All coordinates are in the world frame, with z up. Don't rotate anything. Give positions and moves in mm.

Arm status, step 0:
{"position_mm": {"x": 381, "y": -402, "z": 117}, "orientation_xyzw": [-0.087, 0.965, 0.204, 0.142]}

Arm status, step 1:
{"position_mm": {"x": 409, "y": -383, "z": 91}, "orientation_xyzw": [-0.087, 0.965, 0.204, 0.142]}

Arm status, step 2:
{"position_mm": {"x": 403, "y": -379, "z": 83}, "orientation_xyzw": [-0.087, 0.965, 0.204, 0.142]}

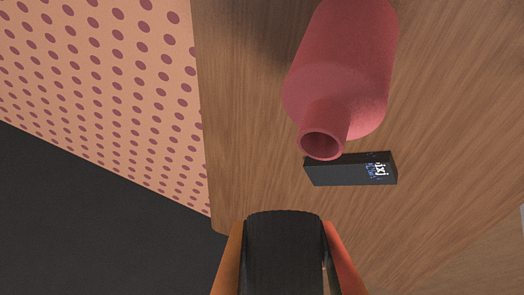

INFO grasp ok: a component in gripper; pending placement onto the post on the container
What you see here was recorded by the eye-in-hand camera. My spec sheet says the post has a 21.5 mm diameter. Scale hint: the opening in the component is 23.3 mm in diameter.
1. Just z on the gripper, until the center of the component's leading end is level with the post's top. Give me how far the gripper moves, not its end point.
{"x": 0, "y": 0, "z": -41}

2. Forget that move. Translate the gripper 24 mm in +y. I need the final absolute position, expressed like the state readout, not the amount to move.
{"x": 403, "y": -355, "z": 83}

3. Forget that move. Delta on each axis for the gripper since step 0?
{"x": 22, "y": 23, "z": -34}

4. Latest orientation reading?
[-0.087, 0.965, 0.204, 0.142]
